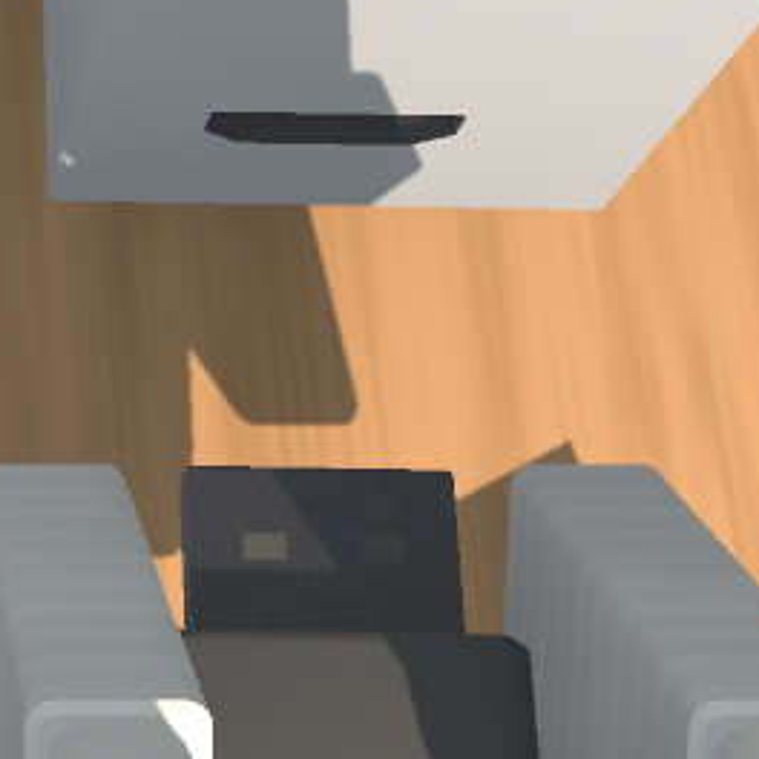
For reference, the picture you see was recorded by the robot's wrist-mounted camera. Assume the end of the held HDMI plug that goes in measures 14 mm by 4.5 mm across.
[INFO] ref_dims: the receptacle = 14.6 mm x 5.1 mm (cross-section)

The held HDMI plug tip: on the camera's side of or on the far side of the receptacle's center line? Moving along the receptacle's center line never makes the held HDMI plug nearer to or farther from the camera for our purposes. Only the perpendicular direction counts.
camera's side
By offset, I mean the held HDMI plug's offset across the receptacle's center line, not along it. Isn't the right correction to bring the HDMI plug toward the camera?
No
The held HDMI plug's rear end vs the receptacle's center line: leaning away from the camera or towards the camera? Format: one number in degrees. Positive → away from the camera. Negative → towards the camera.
0
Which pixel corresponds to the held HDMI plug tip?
x=311, y=476
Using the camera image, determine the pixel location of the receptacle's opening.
x=331, y=129
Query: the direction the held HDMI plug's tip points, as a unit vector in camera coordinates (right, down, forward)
[0.02, -0.92, 0.39]
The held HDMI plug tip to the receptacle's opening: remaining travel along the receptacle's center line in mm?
21.7 mm
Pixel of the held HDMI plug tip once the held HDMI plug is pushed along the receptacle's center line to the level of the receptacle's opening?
x=289, y=95
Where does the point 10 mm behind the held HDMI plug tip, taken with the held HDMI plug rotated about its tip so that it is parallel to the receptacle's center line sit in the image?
x=322, y=666
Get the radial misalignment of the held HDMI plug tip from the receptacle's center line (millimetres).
6.3 mm
